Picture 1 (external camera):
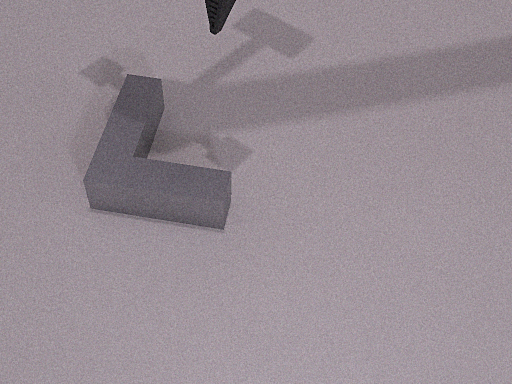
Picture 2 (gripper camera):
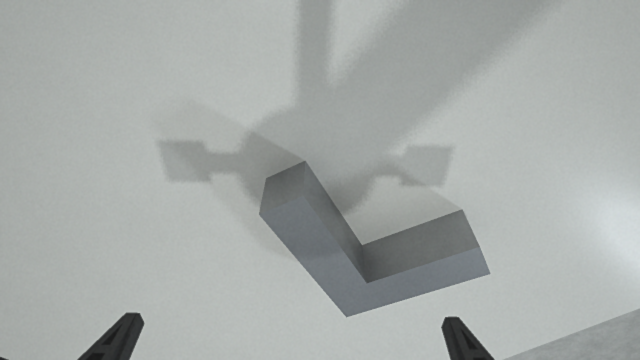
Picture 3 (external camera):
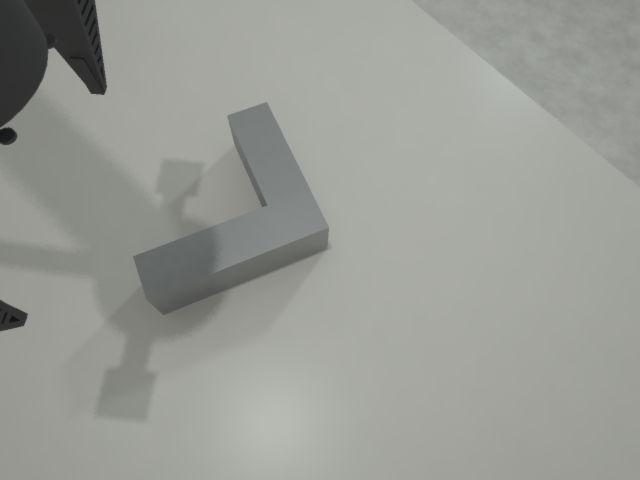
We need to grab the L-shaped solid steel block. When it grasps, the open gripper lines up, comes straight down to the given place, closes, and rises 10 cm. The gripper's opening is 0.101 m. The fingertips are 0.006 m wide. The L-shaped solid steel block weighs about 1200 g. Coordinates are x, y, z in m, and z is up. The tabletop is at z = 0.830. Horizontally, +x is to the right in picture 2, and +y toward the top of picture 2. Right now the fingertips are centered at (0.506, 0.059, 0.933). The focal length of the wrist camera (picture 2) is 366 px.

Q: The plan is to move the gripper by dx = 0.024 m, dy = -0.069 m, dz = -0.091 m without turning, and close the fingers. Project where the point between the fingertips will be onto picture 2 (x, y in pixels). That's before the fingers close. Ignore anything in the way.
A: (342, 254)

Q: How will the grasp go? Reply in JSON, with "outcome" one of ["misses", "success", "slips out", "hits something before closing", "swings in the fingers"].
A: {"outcome": "hits something before closing"}

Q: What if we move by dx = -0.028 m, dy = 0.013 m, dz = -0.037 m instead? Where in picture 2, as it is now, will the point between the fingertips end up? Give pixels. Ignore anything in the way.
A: (226, 217)

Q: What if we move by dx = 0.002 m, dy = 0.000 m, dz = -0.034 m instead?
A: (303, 244)

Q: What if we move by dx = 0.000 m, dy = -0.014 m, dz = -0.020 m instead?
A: (297, 295)

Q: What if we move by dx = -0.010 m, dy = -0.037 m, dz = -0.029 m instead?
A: (278, 307)

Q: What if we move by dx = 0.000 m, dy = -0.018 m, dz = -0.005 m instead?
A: (296, 335)
